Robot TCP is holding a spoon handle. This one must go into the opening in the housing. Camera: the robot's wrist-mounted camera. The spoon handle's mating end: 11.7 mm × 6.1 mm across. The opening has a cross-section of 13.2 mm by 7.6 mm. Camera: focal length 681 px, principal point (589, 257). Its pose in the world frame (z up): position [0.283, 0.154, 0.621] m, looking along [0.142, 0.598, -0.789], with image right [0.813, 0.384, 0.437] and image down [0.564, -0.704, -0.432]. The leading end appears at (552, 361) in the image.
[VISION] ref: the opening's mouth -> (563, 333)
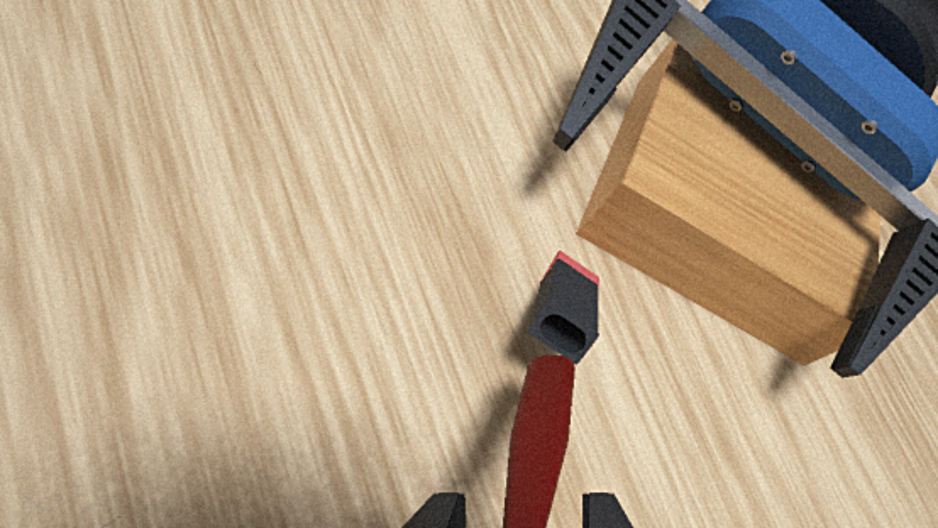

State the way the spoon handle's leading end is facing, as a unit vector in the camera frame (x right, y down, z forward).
[0.02, -0.27, 0.96]
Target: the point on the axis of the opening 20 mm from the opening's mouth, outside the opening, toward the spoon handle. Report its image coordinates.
(559, 364)
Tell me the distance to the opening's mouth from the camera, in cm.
18.0 cm
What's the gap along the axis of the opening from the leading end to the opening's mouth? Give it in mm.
9.8 mm
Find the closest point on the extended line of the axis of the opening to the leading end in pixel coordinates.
(561, 347)
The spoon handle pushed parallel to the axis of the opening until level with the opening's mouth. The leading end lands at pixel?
(554, 346)
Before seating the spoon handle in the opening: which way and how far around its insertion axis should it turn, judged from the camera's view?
clockwise 36°
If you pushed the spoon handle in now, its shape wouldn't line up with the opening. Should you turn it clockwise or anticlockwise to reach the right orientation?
Turn it clockwise.
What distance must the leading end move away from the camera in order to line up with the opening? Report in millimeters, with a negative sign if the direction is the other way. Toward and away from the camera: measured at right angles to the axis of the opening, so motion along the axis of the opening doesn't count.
-4.0
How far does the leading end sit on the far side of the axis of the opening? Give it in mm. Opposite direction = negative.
4.0
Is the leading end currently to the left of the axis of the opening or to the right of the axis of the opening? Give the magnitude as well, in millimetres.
left, 1.8 mm
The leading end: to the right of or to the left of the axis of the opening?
left
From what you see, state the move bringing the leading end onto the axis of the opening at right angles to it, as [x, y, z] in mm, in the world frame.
[-0.3, 2.8, 3.3]
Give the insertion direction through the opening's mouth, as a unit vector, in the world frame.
[0.00, 0.76, -0.65]
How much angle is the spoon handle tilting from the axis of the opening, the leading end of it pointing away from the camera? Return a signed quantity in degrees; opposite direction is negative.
-1
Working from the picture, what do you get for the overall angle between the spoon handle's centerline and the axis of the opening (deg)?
1 deg
